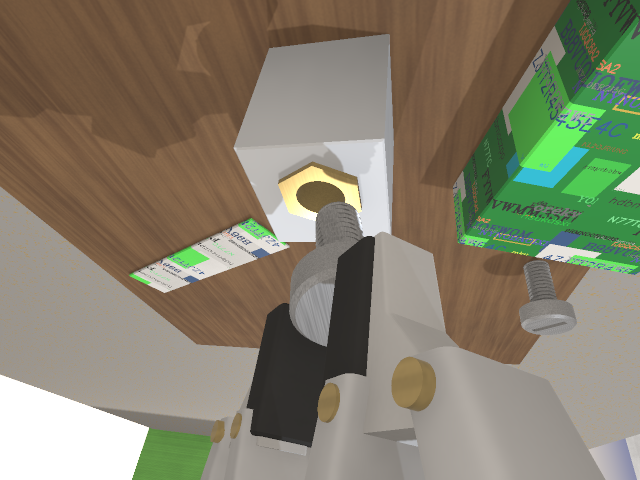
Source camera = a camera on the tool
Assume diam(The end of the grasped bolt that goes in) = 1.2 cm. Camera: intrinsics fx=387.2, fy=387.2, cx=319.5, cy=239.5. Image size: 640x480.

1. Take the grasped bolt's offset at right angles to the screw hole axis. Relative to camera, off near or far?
Far
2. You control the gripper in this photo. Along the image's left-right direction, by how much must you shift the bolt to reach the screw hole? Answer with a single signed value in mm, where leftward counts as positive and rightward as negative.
+5.3 mm
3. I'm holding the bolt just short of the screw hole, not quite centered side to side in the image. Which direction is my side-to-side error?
Rightward.
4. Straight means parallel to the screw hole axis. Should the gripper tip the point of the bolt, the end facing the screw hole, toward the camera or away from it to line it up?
Toward the camera
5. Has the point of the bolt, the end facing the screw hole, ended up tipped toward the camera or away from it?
Away from it
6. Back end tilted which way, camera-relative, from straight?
Toward the camera.
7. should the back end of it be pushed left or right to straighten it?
left
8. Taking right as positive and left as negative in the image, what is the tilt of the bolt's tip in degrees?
-7°
